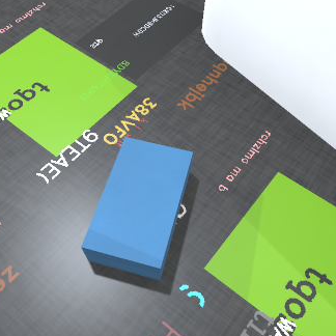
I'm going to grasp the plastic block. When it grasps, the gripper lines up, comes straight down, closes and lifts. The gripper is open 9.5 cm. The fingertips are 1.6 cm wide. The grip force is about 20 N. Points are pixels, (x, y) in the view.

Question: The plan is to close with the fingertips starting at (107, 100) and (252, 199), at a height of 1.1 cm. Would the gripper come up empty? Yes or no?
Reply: Yes
